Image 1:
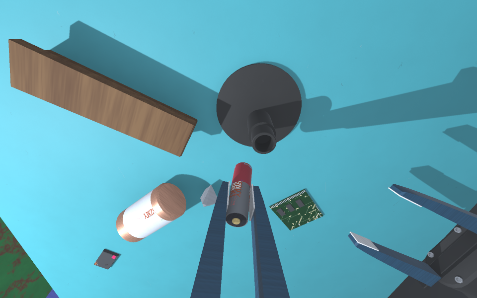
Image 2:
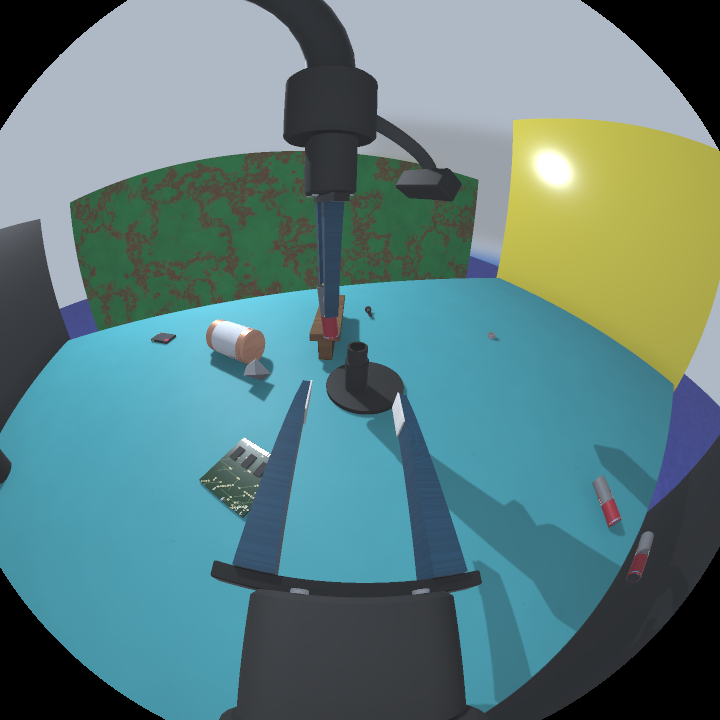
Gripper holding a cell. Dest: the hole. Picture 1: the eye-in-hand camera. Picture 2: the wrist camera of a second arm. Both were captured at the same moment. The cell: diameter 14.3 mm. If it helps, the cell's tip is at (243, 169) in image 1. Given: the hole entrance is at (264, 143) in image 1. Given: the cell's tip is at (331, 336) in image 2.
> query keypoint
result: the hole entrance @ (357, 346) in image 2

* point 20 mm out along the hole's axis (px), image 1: (267, 156)
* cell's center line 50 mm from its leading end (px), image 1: (236, 220)
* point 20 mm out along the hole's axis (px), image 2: (358, 327)
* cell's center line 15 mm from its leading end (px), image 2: (329, 322)
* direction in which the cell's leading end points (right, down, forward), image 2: [0.08, 0.88, 0.47]
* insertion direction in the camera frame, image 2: [-0.03, 0.85, 0.53]
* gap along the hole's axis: 6.6 mm
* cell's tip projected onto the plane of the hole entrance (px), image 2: (331, 342)
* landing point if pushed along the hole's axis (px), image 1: (243, 164)
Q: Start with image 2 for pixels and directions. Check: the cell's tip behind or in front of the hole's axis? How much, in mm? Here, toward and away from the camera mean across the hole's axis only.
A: behind, 6.2 mm
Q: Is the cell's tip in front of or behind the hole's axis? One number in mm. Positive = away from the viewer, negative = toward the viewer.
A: 6.2
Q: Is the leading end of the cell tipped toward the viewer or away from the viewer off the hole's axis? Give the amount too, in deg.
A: toward, 4°
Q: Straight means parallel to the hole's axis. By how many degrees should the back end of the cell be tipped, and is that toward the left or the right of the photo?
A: 6°, toward the right.
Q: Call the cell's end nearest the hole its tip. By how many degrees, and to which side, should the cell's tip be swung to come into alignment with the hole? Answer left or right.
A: 6 degrees, left
